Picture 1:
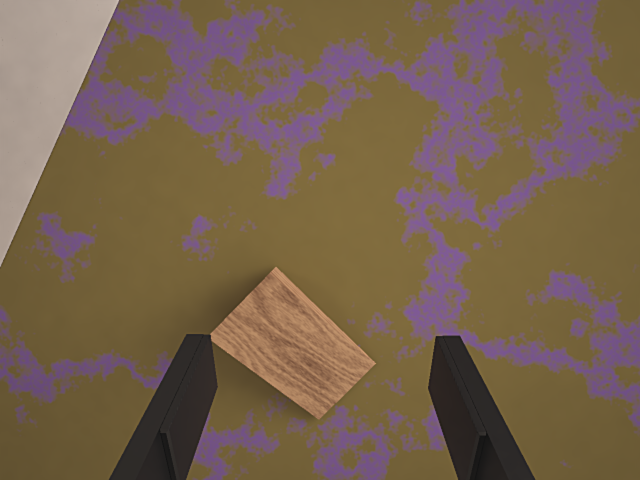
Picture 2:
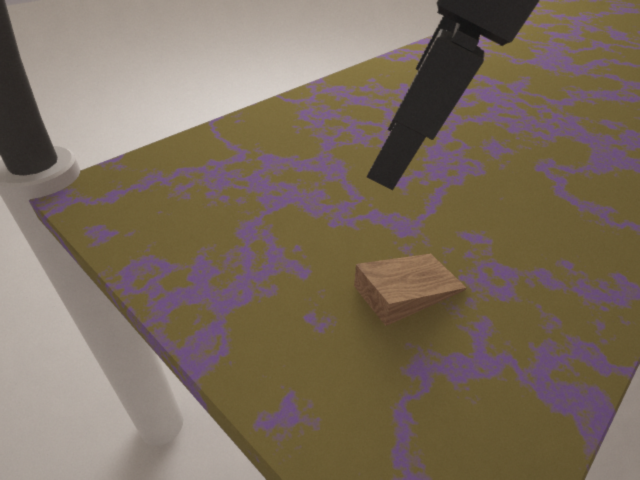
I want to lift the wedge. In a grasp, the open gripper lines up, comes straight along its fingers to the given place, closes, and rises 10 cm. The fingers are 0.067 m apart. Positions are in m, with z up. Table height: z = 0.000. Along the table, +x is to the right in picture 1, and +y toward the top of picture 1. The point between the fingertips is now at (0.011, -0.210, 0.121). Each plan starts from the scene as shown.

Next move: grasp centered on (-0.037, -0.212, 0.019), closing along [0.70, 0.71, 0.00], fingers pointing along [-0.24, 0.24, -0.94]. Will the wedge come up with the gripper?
Yes.

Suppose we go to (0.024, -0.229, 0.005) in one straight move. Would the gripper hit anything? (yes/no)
yes

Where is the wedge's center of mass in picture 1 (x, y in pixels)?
(282, 334)

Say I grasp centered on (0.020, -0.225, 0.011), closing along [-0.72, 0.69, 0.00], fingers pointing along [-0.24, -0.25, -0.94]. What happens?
A finger hits the wedge on the way in.

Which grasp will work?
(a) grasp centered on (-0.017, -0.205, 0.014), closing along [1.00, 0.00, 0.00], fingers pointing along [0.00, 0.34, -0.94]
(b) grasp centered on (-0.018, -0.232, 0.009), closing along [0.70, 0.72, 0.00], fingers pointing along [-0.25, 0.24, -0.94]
(b)

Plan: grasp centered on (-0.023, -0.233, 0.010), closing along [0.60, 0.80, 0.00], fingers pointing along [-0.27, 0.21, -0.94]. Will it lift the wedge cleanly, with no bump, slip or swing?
Yes.

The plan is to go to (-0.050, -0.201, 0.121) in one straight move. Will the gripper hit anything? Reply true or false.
false

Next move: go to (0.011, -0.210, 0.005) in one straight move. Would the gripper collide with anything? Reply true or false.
true

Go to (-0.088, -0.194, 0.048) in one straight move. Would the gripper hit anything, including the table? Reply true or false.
false
